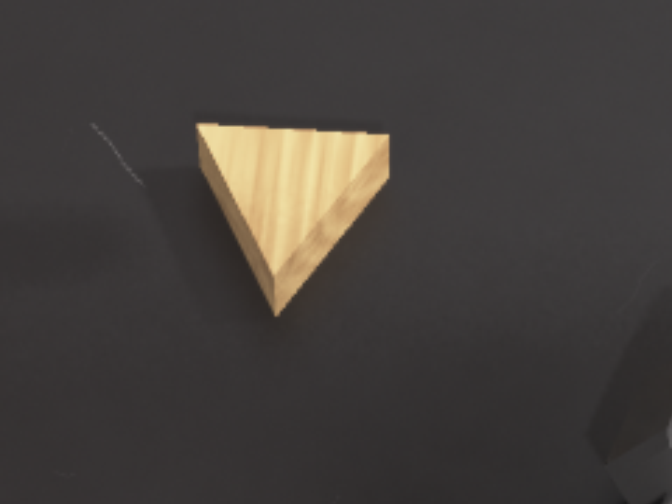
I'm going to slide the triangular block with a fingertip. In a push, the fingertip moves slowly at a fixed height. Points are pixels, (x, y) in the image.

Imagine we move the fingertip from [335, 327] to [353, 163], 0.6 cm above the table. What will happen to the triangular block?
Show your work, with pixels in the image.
In the image, it goes mostly up.
The center of mass is at [287, 197]. Projected to the push's height, it's at [287, 204].
The push's line passes right of the center of mass.
Pushing up, right of the center of mass, turns it counterclockwise.
Answer: It slides, and turns counterclockwise by about 15° (seen from above).
